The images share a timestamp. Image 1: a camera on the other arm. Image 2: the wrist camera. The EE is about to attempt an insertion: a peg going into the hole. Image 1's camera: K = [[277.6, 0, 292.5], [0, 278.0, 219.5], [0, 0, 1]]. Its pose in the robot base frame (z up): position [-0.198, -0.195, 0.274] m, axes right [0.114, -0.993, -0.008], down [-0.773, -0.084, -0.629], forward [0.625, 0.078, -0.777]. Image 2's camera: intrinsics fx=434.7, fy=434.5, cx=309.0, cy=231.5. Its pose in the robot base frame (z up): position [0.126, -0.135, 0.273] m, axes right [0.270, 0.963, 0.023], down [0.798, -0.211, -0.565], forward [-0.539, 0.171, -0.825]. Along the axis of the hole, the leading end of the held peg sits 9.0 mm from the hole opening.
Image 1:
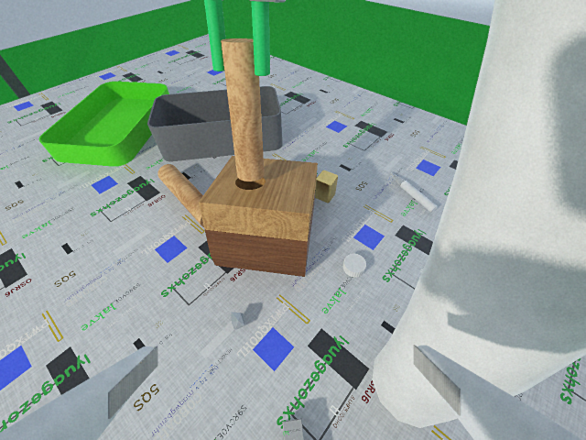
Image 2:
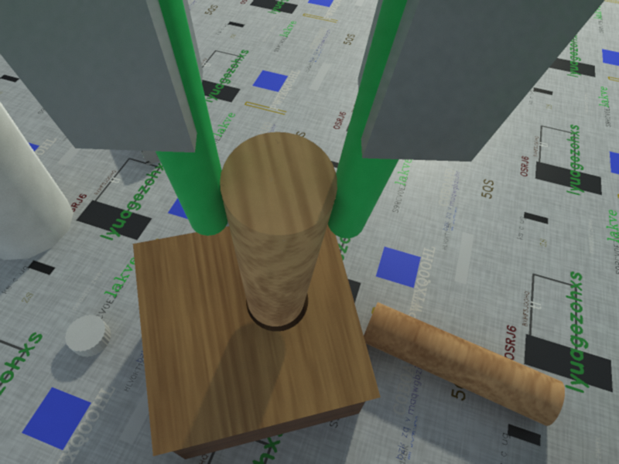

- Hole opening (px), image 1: (250, 181)
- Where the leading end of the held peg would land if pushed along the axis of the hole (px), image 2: (275, 301)
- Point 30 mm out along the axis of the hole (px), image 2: (277, 285)
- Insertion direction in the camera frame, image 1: [-0.02, 0.78, 0.62]
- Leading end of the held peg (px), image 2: (275, 297)
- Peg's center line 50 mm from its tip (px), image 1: (247, 129)
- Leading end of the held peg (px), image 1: (250, 174)
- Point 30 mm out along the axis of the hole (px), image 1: (248, 157)
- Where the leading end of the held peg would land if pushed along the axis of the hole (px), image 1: (251, 181)
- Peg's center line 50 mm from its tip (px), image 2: (276, 268)
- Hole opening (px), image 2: (277, 300)
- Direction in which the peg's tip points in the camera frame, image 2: [-0.08, 0.38, 0.92]
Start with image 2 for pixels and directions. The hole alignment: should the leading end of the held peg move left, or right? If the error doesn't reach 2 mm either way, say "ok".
ok
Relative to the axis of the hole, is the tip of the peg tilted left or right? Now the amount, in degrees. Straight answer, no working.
Left, 0.2 degrees
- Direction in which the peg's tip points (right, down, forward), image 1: [-0.02, 0.78, 0.62]
